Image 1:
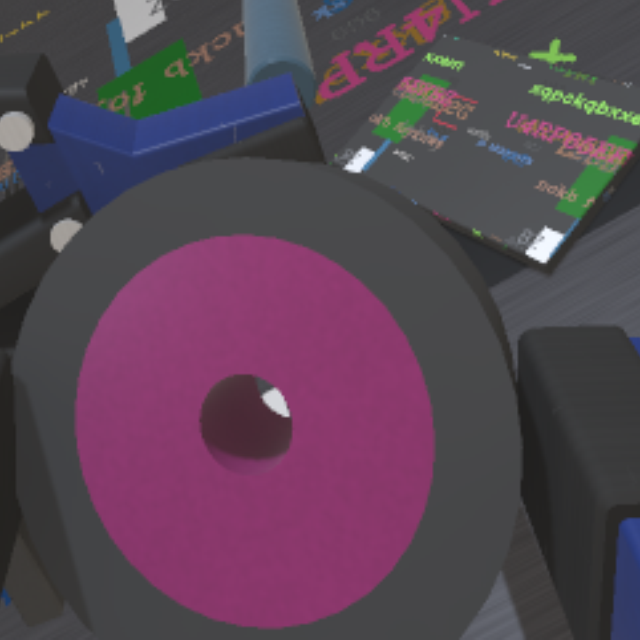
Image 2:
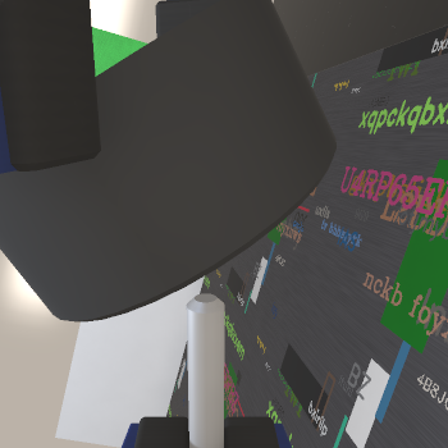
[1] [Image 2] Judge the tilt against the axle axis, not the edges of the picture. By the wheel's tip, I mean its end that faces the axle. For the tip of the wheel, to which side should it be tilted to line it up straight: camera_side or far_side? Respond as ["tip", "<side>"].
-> ["tip", "camera_side"]
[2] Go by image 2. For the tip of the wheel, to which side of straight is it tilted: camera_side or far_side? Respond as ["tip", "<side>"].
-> ["tip", "far_side"]
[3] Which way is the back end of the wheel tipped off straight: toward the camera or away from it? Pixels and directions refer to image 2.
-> The back end is tipped toward the camera.
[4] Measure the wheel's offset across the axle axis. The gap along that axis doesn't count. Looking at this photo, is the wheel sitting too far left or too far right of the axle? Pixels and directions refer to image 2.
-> It's sitting too far left.
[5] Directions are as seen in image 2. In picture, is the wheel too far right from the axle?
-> No
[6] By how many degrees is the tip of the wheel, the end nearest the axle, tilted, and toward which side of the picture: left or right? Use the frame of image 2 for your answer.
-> 30° to the right
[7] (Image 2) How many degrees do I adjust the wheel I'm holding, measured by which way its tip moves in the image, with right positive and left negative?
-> -30°
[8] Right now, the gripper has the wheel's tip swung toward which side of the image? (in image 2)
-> Right
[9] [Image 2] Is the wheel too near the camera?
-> Yes
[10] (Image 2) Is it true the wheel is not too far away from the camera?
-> Yes
